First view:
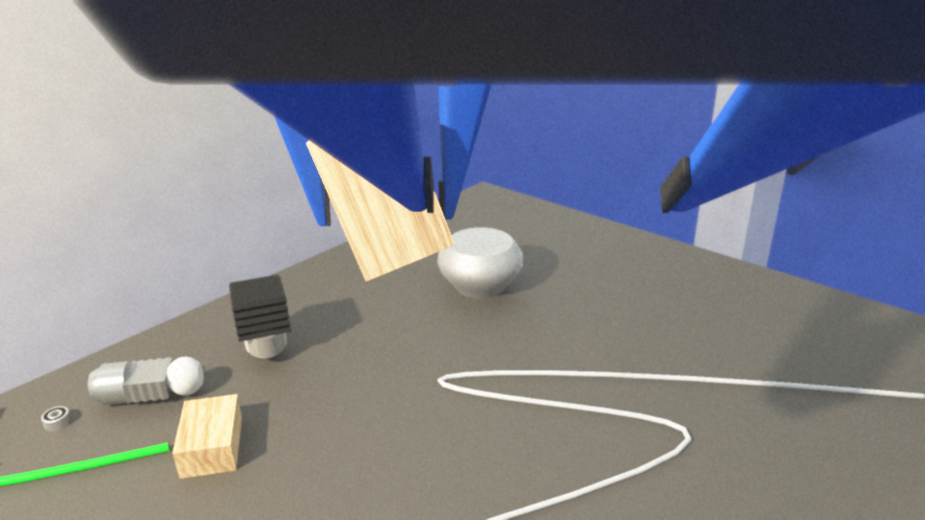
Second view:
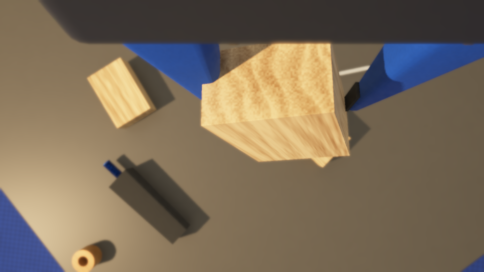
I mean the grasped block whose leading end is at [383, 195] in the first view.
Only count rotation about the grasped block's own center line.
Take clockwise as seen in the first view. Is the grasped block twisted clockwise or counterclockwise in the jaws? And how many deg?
19.4° counterclockwise
